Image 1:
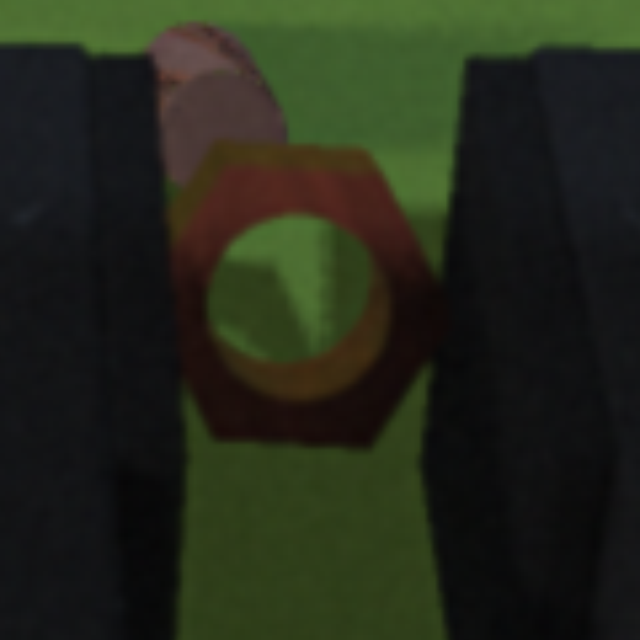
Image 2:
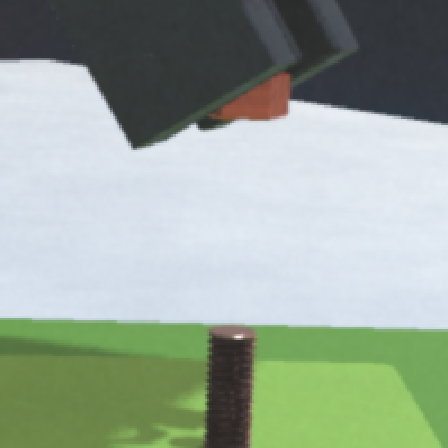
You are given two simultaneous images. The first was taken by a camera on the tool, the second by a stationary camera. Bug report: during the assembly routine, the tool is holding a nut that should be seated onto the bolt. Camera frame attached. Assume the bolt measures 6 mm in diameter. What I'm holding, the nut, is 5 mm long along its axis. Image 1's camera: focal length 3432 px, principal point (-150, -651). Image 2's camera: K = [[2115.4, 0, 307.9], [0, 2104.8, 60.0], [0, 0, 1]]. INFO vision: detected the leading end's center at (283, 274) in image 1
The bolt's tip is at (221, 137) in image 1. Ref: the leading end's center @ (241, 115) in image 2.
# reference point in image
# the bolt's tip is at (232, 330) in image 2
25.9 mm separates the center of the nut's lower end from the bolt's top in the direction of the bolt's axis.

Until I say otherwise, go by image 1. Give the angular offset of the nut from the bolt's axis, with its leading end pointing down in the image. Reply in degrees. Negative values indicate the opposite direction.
0.0
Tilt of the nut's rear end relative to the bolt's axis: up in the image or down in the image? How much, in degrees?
0.0°
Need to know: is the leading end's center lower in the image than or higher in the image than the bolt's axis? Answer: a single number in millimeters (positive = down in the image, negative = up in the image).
0.2
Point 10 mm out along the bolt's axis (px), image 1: (242, 182)
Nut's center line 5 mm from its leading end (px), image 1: (298, 306)
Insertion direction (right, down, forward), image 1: [0.02, 0.04, 1.00]
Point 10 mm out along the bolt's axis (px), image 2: (236, 247)
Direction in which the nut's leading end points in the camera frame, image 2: [-0.05, 0.99, 0.10]
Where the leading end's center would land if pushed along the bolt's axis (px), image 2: (231, 330)
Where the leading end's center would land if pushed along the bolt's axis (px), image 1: (221, 140)
